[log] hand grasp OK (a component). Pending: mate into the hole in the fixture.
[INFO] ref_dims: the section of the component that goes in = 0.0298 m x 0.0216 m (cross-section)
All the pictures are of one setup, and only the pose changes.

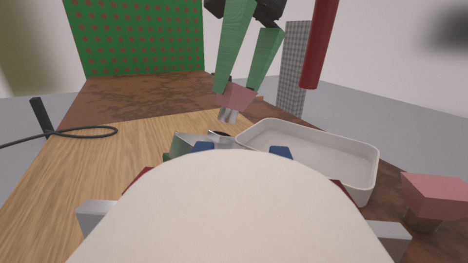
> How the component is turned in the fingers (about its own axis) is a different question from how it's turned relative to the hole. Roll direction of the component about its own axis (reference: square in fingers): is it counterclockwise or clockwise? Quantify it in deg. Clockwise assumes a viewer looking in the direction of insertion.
0°
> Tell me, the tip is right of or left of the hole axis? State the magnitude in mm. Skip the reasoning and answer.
0.0 mm
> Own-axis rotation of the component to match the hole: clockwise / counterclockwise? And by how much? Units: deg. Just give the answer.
0°
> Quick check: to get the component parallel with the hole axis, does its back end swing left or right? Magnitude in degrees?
0°
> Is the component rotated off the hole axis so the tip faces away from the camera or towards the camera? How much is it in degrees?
0°
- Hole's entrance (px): (222, 133)
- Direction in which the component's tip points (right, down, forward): [-0.31, 0.94, 0.15]

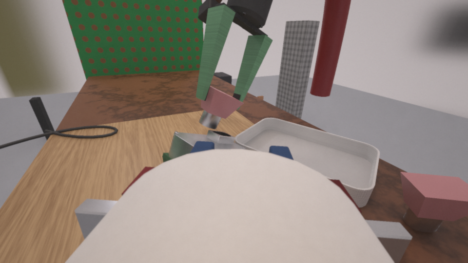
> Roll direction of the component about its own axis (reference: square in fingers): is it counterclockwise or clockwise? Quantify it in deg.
0°
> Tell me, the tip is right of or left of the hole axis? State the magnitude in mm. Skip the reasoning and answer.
Left, 24.8 mm
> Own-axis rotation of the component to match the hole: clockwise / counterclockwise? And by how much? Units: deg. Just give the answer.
Counterclockwise, 8°
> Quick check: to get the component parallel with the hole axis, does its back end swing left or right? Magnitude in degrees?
Left, 9°
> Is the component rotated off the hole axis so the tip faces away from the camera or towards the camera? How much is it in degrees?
Away, 2°
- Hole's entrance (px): (222, 133)
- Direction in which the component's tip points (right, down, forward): [-0.45, 0.87, 0.17]

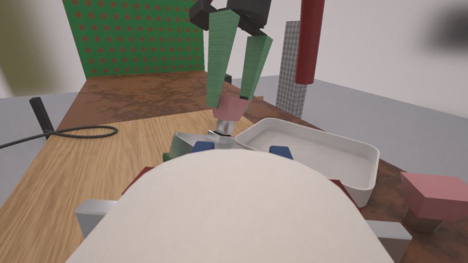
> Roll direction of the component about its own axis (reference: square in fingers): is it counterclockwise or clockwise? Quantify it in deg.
Counterclockwise, 8°
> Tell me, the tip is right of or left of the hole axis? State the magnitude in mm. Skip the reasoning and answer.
Right, 2.4 mm
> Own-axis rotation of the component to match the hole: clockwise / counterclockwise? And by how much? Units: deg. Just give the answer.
Clockwise, 8°
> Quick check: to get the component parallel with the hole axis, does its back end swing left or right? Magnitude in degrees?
Right, 7°
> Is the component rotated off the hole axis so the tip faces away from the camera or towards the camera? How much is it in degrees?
0°
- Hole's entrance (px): (222, 133)
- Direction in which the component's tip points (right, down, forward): [-0.20, 0.97, 0.16]

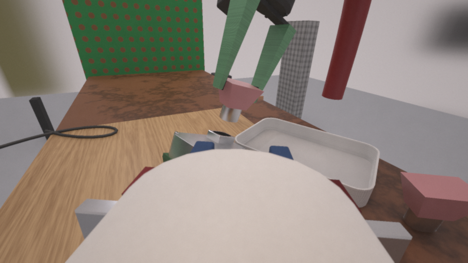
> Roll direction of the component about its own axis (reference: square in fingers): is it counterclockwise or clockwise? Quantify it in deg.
Counterclockwise, 1°
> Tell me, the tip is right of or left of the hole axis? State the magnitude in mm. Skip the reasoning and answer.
Right, 2.2 mm
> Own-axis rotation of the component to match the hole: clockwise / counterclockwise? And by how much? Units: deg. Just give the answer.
Counterclockwise, 9°
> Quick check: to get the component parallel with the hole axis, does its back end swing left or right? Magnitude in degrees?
Left, 2°
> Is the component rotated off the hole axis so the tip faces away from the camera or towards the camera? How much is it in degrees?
Away, 12°
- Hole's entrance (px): (222, 133)
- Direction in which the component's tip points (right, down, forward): [-0.33, 0.88, 0.35]

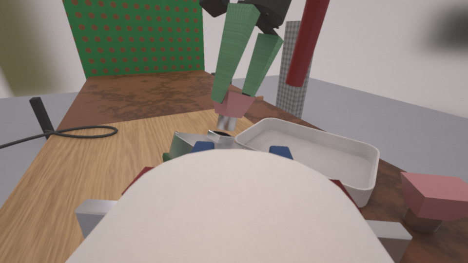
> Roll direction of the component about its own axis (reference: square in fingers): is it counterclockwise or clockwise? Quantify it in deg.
Clockwise, 8°
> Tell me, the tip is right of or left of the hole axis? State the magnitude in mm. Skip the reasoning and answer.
Right, 2.4 mm
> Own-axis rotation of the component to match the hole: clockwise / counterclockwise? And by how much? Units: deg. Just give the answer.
Counterclockwise, 2°
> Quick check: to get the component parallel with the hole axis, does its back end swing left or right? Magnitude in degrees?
Right, 4°
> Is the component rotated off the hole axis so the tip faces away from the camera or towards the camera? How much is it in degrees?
Away, 1°
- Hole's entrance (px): (222, 133)
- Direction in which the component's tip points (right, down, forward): [-0.23, 0.96, 0.16]
